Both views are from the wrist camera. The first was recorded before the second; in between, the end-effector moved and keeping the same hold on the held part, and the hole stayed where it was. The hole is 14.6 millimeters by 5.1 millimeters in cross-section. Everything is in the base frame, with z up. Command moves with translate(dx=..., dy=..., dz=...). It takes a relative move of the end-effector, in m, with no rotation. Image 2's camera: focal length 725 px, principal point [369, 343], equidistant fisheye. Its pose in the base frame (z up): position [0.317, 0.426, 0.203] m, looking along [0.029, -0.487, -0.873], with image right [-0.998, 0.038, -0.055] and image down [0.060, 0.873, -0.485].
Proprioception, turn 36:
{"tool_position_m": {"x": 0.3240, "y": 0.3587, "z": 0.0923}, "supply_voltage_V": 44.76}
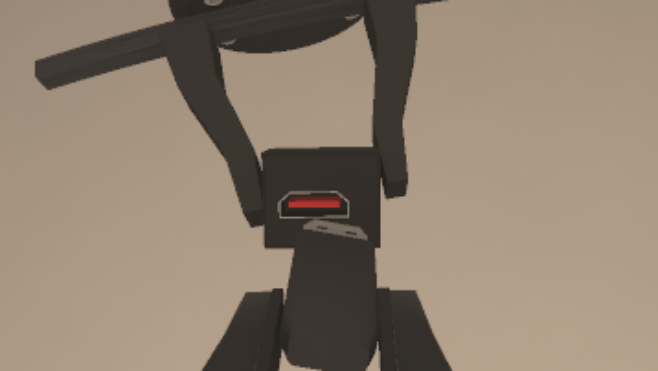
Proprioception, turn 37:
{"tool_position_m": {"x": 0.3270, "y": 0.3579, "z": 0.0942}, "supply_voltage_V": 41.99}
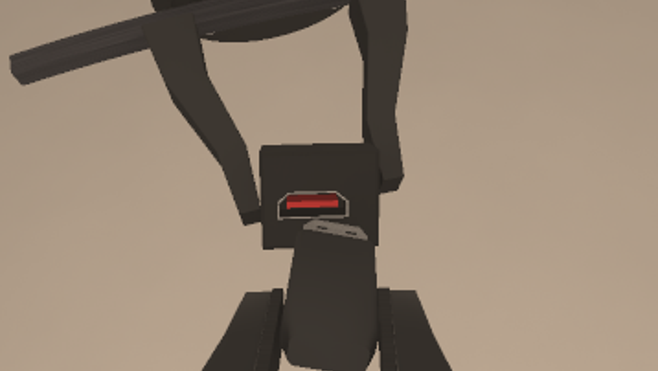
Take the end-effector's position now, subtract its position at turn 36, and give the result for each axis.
{"x": 0.0030, "y": -0.0008, "z": 0.0019}
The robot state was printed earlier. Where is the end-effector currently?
{"x": 0.3270, "y": 0.3579, "z": 0.0942}
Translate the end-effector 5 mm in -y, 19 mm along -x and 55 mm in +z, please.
translate(dx=-0.0190, dy=-0.0050, dz=0.0550)
